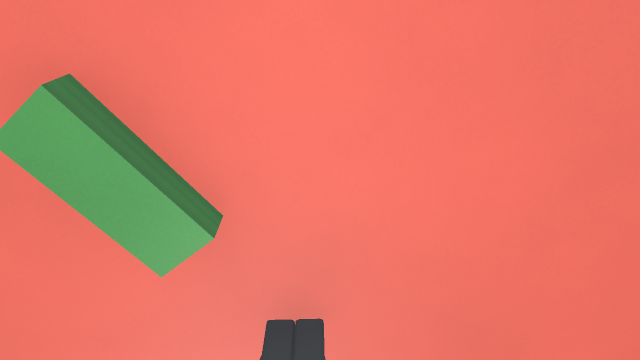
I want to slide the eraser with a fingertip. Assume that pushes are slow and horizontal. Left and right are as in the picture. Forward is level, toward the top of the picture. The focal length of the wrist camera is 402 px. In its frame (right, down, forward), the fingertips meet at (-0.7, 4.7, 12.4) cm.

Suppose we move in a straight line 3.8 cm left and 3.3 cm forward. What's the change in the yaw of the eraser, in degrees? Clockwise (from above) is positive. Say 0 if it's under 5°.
16
